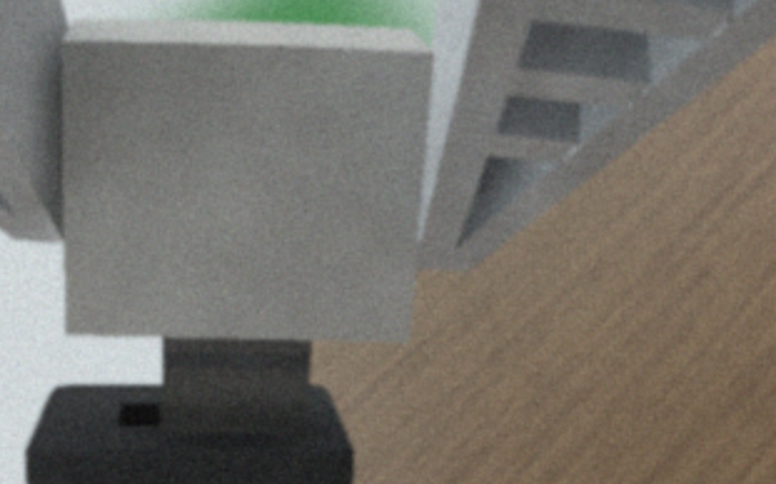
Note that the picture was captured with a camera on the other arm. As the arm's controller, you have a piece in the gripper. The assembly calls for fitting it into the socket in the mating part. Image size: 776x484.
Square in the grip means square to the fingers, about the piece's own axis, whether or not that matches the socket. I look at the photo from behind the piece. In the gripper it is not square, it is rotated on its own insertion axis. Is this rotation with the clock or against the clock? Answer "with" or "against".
against
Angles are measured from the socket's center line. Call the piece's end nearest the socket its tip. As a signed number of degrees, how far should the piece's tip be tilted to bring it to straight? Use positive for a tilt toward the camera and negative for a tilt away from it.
+12°
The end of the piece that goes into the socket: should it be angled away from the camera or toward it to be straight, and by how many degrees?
Toward the camera, 12°
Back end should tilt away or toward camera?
away
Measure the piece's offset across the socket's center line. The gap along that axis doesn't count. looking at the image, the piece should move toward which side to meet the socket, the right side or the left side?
the left side
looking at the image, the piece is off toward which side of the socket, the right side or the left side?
the right side
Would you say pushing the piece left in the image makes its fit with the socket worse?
No
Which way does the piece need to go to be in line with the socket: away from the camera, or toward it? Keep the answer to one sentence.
It needs to go away from the camera.
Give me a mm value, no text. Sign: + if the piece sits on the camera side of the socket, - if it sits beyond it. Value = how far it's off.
3.1
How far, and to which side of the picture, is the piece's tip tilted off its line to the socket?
2° to the left
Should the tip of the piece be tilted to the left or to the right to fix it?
The tip should be tilted to the right.
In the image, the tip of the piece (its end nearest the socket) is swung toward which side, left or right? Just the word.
left
